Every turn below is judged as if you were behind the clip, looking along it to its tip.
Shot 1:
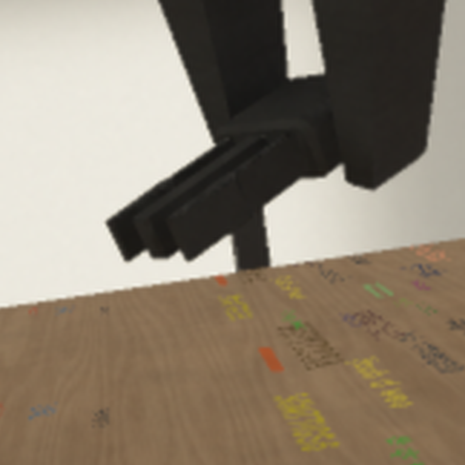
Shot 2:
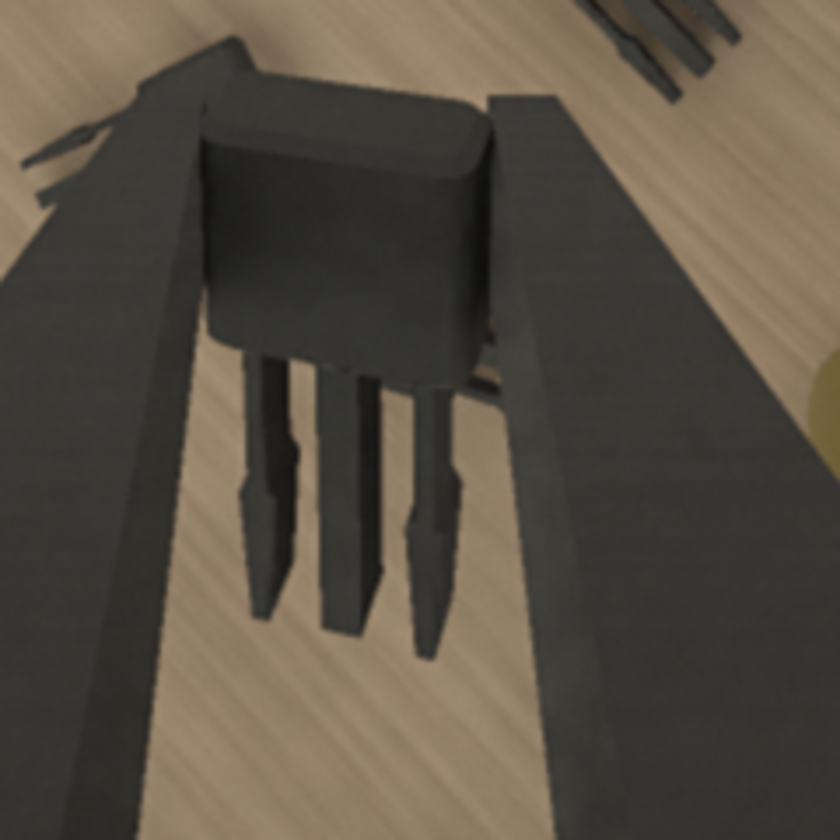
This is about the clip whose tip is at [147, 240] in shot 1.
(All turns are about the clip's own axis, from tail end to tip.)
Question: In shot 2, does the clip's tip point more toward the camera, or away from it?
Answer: away
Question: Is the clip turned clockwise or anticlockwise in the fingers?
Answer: clockwise
